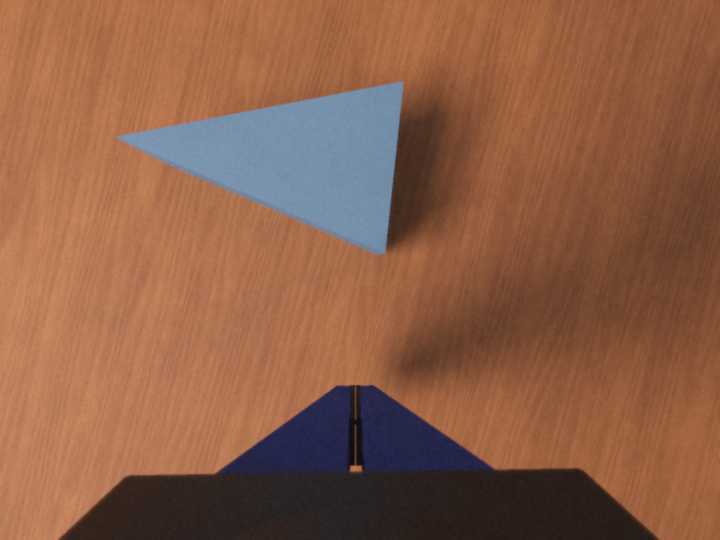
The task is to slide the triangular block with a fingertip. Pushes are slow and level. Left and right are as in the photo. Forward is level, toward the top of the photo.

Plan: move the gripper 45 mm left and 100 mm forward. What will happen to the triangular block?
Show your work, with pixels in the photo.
The push goes from [355, 404] to [248, 170].
In the photo, it goes mostly up.
The center of mass is at [308, 170].
The push's line passes left of the center of mass.
Pushing up, left of the center of mass, turns it clockwise.
Answer: It slides, and turns clockwise by about 20° (seen from above).
